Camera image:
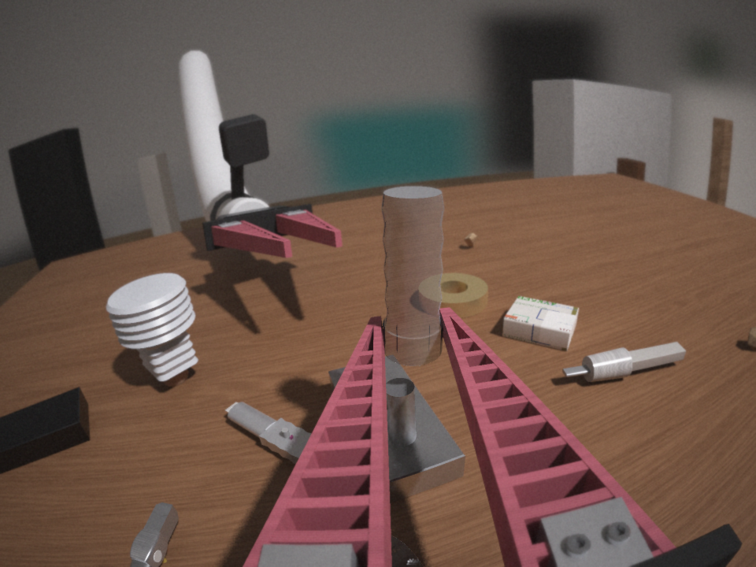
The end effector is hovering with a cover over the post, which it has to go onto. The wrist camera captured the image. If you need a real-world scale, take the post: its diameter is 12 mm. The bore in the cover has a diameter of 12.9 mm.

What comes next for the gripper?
Swing the cover's upper end 3° to the left, pivoting on its bottom. Shift the cover 6.1 mm to the left and 8.8 mm toward the viewer. Then guide it straight on.
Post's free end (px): (399, 387)
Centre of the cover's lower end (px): (412, 349)
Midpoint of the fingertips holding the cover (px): (411, 323)
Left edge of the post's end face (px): (384, 387)
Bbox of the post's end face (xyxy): [384, 377, 414, 396]
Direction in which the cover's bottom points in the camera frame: [0.04, 0.90, 0.43]
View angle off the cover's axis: 56°
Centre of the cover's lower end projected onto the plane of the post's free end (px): (413, 372)
